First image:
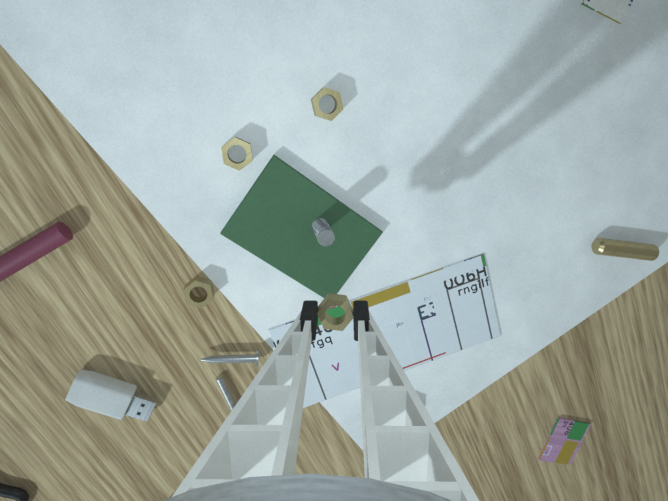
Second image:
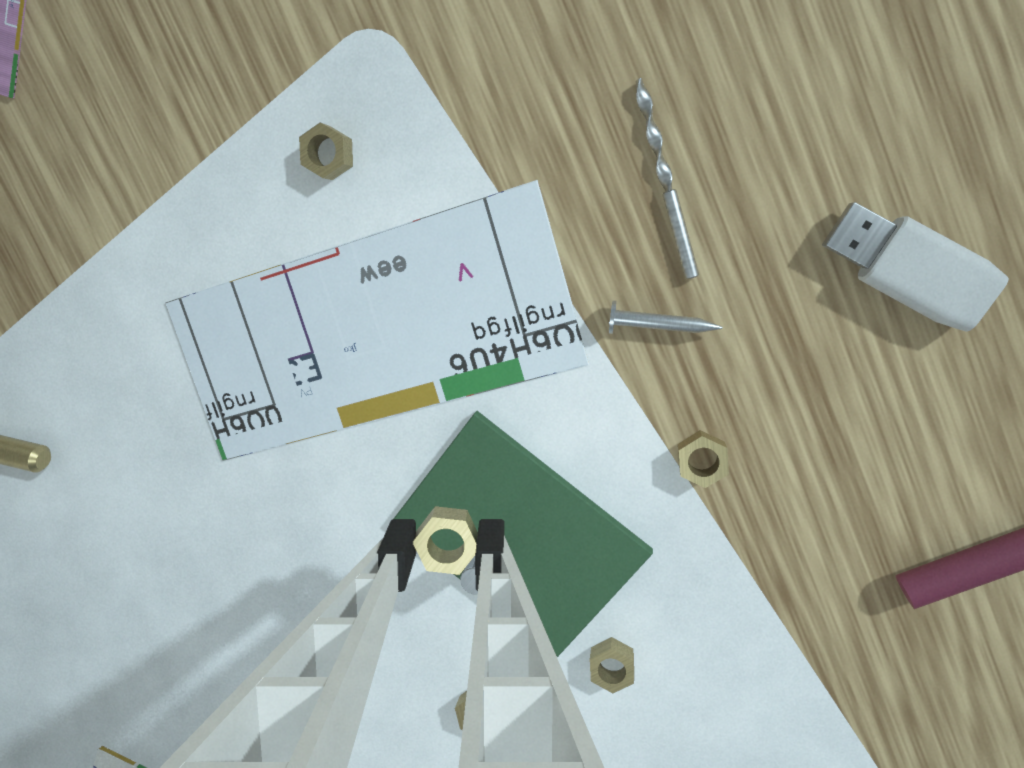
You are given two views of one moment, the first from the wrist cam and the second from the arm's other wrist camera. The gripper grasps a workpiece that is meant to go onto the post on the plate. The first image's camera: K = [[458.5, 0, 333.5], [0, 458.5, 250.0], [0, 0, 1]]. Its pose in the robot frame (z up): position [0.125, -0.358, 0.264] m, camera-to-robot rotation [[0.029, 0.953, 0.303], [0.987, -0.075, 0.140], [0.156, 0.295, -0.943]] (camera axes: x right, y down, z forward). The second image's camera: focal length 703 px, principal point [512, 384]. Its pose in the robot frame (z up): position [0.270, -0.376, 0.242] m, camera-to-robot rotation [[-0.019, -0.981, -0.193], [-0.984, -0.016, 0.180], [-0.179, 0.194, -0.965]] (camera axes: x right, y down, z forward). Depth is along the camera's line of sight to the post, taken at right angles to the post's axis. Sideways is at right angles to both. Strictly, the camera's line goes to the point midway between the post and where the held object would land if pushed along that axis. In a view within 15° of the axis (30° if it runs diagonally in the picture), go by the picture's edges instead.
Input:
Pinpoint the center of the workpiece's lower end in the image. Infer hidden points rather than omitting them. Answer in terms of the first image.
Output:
[335, 308]
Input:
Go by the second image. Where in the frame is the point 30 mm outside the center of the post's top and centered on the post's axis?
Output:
[443, 642]
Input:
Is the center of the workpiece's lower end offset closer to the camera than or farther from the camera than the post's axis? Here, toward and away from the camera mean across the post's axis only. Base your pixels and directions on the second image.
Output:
closer
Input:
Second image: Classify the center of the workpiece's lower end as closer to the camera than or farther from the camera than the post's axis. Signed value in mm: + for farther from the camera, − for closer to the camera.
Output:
-20.6
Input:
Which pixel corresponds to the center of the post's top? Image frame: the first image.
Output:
[326, 237]
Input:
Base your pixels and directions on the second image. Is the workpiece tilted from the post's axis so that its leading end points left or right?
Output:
left
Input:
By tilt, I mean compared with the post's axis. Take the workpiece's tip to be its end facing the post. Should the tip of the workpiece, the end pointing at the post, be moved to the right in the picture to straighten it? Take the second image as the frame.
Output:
Yes
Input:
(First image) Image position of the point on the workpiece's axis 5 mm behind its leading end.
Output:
[335, 313]
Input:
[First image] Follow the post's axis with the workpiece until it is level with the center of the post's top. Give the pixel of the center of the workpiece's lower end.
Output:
[327, 287]
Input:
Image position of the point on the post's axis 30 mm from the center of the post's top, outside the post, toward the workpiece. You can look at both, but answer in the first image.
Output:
[337, 259]
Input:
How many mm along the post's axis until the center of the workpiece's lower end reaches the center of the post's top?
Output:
22.9 mm
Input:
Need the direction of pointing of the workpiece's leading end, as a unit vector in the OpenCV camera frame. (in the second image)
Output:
[0.00, -0.20, 0.98]
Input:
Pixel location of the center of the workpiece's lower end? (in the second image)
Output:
[448, 533]
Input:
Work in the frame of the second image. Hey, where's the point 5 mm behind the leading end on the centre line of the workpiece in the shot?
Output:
[446, 542]
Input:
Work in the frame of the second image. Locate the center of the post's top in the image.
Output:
[473, 581]
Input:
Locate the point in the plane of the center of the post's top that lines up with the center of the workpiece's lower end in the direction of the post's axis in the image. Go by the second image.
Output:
[471, 498]
